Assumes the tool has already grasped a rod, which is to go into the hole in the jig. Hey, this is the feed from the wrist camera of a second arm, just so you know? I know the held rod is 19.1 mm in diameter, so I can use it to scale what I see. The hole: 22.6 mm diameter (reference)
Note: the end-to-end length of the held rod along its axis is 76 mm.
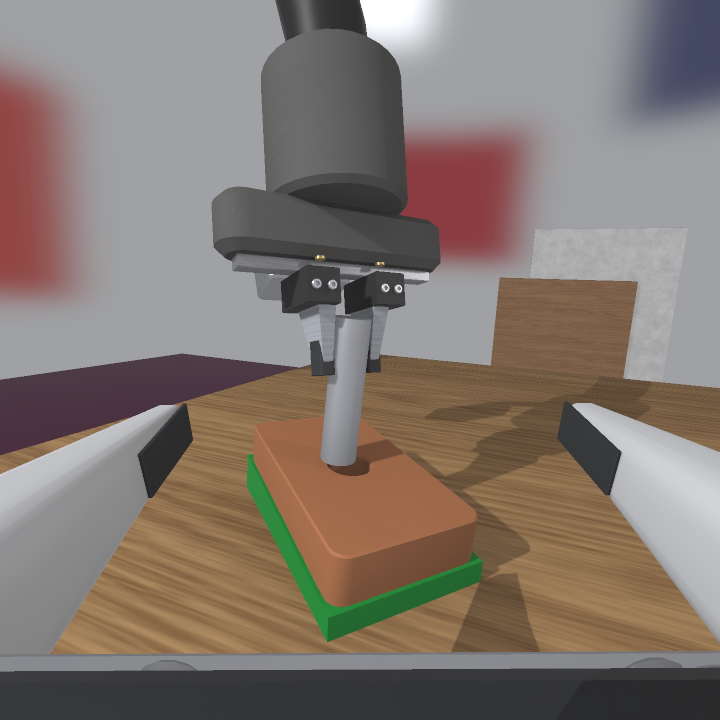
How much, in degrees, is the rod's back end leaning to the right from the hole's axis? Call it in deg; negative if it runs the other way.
0.8
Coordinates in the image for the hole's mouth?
(349, 463)
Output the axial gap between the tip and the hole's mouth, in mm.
1.7 mm
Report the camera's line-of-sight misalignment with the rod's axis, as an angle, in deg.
65.0°
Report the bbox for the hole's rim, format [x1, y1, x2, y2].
[328, 453, 370, 474]
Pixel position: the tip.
(338, 457)
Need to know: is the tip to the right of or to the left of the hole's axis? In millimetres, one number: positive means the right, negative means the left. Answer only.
-6.6
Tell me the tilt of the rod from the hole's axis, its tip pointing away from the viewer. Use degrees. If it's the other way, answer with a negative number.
-2.6
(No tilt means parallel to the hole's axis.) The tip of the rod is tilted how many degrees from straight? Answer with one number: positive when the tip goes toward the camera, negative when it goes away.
+2.6°
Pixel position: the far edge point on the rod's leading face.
(339, 450)
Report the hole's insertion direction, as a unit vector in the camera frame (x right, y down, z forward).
[-0.10, 0.97, 0.23]
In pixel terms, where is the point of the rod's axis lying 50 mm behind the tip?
(347, 367)
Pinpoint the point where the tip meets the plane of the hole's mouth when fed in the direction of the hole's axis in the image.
(337, 460)
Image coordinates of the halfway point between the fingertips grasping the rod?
(346, 374)
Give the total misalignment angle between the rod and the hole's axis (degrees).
2.8°
